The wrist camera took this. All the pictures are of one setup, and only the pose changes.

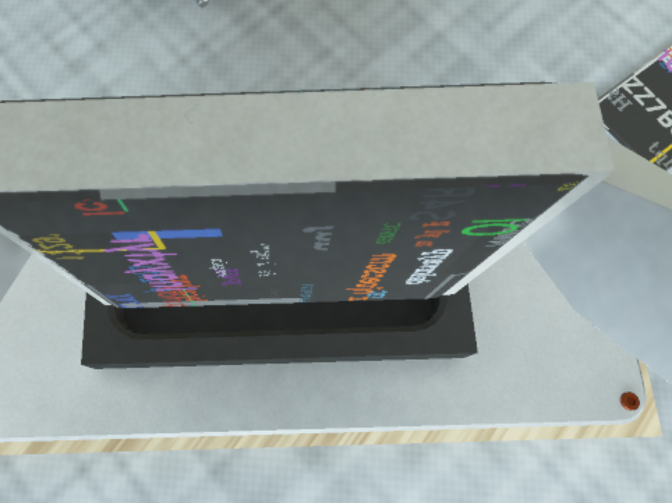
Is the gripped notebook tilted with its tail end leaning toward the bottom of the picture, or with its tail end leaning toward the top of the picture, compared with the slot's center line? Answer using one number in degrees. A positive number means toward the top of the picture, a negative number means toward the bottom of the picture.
0

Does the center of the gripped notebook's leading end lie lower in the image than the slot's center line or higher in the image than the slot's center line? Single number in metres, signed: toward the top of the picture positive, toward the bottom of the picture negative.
0.000

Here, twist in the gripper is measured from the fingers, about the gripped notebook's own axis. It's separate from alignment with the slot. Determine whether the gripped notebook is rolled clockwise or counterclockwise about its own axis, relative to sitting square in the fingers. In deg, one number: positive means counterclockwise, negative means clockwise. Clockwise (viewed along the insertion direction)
0
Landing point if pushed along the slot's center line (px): (276, 291)

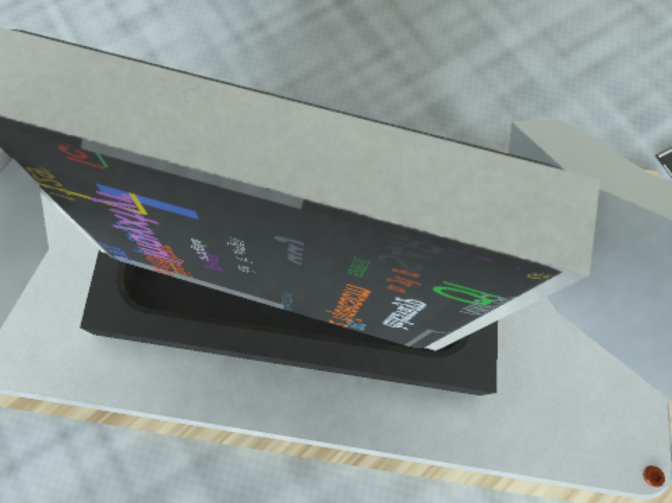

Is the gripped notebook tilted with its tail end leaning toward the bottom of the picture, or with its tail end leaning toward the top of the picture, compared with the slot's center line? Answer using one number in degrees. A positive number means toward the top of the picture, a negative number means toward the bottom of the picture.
0

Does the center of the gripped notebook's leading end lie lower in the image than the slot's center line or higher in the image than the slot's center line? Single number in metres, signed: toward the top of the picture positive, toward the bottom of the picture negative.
0.001

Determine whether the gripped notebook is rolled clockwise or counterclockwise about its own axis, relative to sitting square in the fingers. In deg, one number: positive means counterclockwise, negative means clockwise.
-18
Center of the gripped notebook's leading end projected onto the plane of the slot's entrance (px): (268, 284)

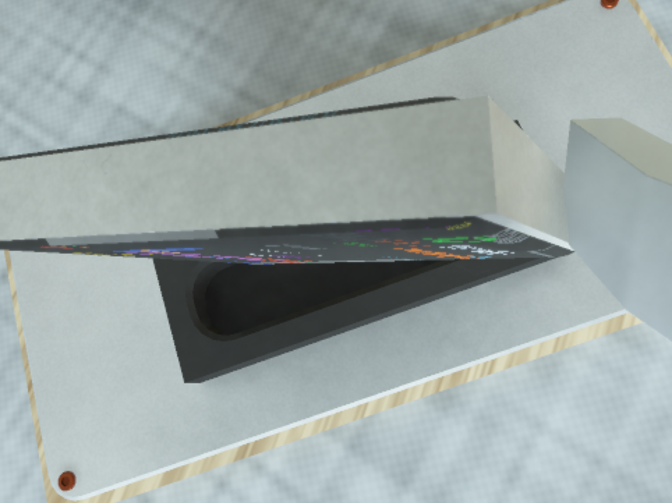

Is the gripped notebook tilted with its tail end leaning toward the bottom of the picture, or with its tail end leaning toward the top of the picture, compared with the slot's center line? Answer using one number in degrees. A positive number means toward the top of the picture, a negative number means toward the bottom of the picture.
-6

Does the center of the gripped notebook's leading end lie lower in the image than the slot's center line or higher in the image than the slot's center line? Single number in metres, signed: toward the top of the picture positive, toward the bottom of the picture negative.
0.001

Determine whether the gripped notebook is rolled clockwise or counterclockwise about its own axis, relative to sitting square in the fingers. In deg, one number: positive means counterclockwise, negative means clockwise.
-2
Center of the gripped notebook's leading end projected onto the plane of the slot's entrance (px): (393, 242)

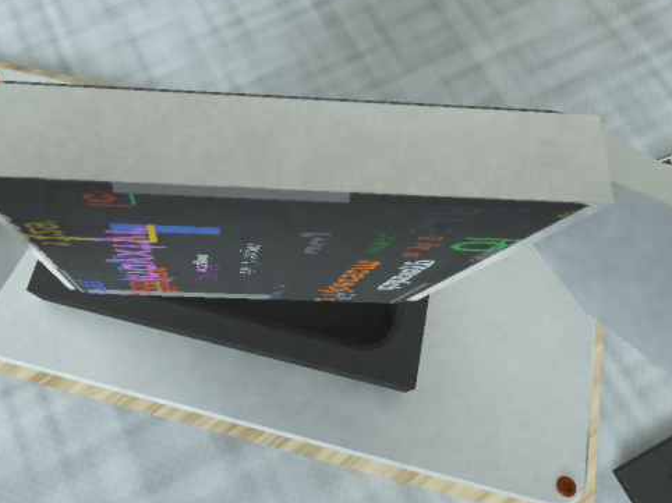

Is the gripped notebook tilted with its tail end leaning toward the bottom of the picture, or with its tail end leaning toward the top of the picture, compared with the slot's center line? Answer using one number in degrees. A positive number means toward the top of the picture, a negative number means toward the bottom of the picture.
-2

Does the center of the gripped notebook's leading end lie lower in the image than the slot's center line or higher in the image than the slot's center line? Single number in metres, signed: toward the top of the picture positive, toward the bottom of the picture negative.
-0.003

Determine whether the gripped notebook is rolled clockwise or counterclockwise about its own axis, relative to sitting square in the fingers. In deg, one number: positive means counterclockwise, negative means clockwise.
-3
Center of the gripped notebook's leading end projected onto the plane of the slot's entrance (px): (247, 284)

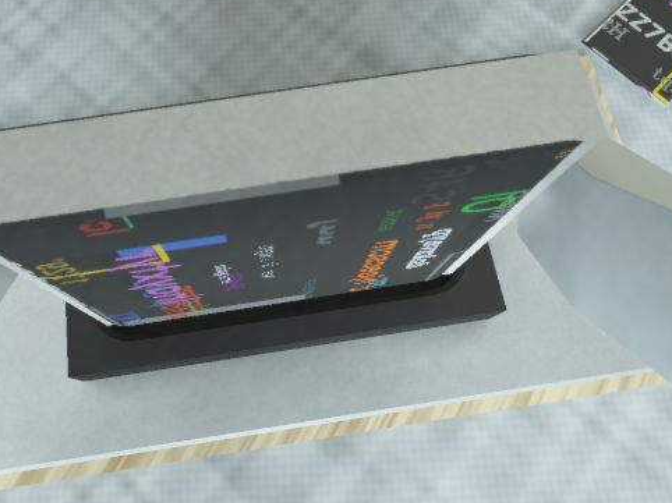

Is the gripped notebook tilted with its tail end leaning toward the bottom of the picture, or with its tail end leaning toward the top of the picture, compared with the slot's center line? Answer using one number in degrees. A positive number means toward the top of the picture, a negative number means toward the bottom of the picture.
0

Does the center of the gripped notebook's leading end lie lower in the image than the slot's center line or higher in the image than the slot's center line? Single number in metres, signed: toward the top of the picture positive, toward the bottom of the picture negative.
-0.001

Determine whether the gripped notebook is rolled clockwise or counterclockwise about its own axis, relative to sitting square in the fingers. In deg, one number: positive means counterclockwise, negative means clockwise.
7
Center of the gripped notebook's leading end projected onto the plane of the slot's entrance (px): (275, 276)

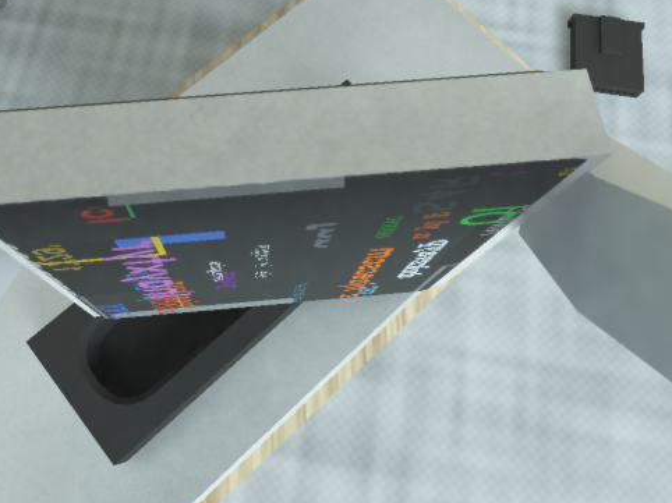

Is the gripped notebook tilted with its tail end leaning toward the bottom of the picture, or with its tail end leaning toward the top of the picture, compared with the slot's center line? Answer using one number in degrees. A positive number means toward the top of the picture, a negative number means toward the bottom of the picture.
1

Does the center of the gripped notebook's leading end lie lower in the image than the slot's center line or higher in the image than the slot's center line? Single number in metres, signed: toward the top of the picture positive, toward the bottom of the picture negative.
-0.006

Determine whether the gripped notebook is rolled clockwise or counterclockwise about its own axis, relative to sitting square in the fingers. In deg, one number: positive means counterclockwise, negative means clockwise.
4
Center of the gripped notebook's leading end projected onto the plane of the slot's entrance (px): (265, 277)

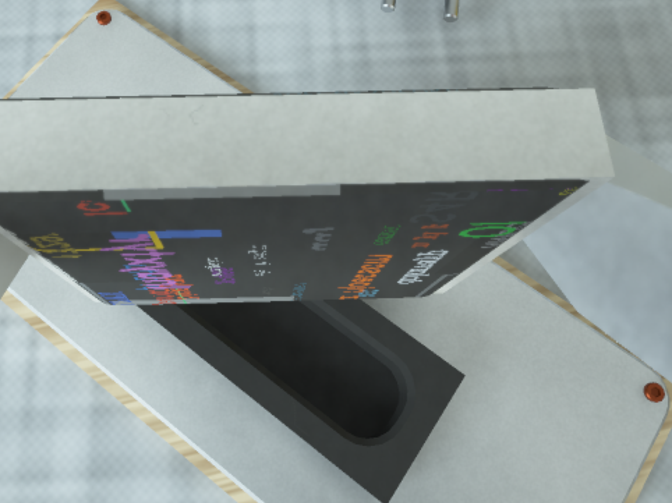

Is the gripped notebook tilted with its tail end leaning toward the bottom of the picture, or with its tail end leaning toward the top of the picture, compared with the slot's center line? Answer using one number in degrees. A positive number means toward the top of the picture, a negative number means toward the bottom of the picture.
0

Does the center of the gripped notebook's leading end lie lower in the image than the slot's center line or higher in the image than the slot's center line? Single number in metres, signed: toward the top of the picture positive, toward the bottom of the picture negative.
0.005

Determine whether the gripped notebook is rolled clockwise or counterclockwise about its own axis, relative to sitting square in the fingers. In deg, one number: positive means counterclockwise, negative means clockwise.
0
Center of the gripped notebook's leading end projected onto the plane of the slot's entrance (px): (267, 280)
